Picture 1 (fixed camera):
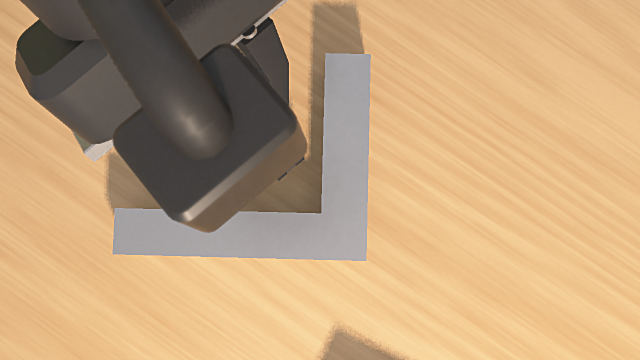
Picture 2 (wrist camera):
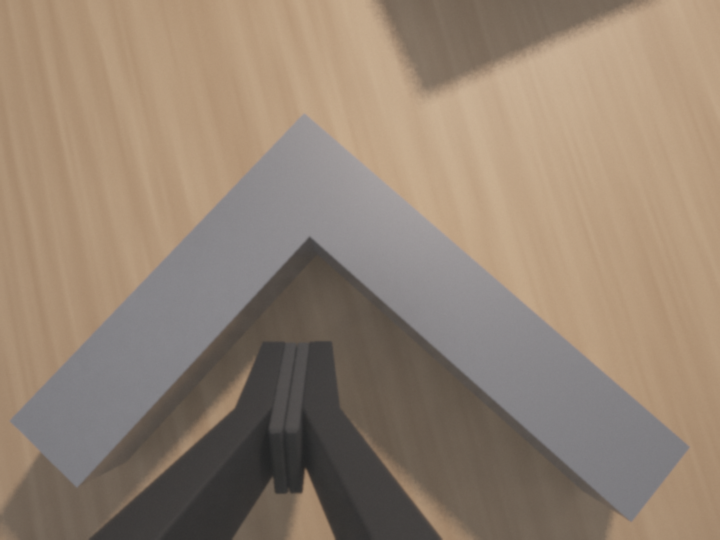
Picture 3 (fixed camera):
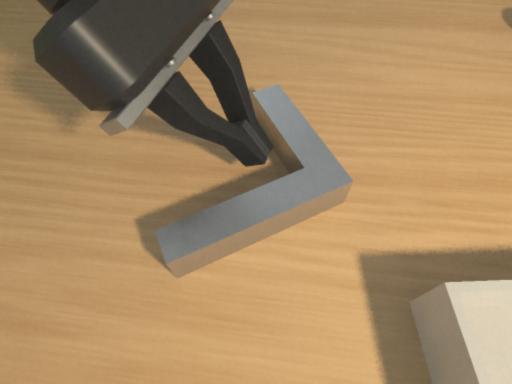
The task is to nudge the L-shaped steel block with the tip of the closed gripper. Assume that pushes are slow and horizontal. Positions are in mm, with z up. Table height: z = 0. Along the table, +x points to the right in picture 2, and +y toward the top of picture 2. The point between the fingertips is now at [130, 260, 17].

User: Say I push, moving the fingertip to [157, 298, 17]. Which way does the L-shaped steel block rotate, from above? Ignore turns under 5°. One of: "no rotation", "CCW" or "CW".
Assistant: no rotation

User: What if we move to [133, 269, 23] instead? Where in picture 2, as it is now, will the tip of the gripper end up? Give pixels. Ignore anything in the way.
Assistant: [310, 324]

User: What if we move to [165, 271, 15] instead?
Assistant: [463, 316]

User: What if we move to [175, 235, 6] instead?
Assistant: [503, 481]

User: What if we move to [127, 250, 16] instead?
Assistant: [282, 419]

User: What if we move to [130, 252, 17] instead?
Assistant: [297, 411]

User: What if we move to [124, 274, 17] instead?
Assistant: [271, 304]
